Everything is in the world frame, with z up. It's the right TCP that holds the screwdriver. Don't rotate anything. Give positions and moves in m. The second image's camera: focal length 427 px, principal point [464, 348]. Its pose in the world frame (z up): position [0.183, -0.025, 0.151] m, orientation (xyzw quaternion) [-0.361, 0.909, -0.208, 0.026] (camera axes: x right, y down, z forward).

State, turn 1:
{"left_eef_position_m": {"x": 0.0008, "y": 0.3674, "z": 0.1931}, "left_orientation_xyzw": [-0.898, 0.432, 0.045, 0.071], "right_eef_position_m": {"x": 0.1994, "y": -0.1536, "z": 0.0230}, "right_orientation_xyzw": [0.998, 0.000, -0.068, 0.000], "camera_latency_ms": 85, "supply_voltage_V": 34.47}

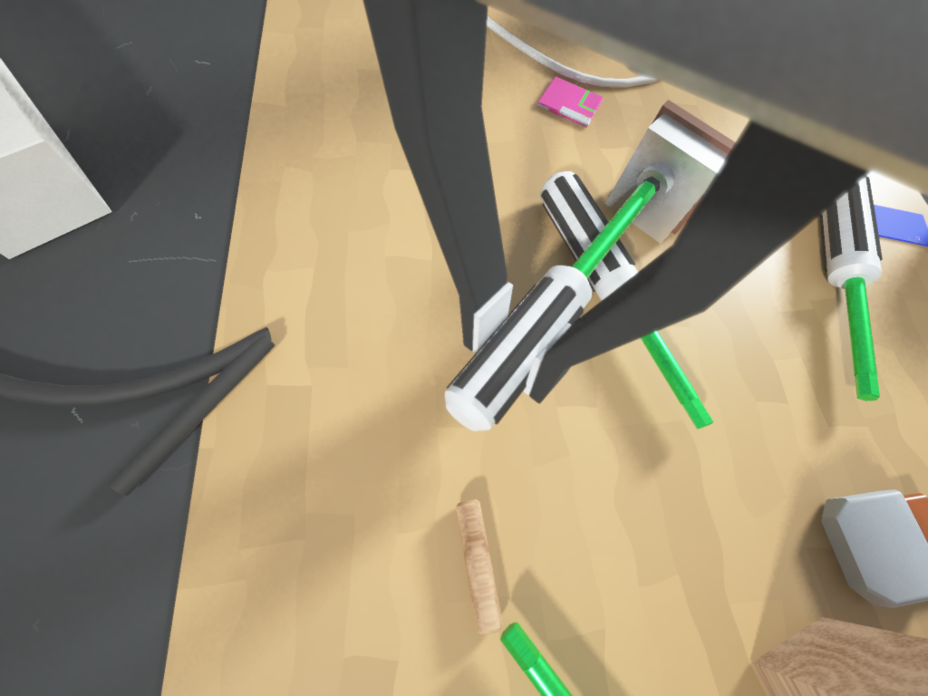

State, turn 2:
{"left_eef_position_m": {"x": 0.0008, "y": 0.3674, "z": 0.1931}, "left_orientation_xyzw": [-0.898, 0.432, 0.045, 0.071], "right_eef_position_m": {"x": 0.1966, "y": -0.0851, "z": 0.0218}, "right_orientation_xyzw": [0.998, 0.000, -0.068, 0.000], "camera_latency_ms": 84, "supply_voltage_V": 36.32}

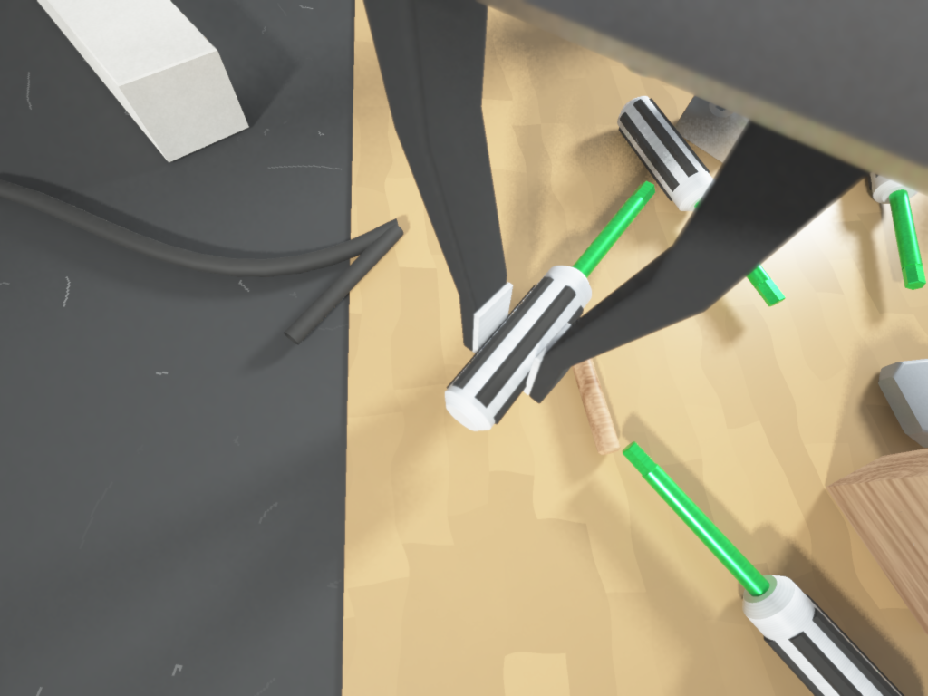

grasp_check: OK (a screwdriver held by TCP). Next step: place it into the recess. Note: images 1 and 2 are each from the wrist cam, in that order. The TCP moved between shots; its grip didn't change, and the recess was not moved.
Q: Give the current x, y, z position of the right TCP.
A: {"x": 0.1966, "y": -0.0851, "z": 0.0218}
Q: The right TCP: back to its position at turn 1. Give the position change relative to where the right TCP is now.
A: {"x": 0.0028, "y": -0.0685, "z": 0.0012}
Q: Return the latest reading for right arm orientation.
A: [0.998, 0.000, -0.068, 0.000]
